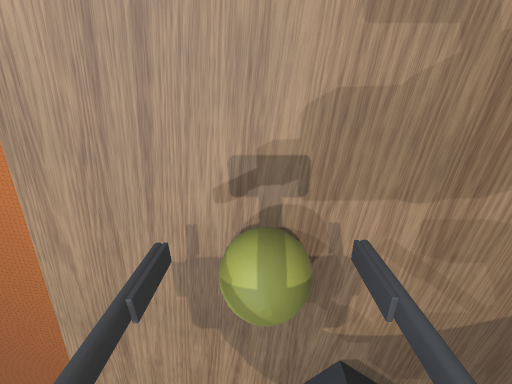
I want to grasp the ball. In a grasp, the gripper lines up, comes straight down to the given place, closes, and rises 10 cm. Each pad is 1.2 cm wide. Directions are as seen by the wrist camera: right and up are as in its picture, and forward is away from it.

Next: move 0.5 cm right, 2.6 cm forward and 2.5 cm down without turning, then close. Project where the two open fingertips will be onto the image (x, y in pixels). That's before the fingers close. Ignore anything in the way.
(193, 280) and (342, 279)

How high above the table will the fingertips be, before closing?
3.7 cm

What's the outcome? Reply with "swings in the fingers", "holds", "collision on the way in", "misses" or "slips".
holds
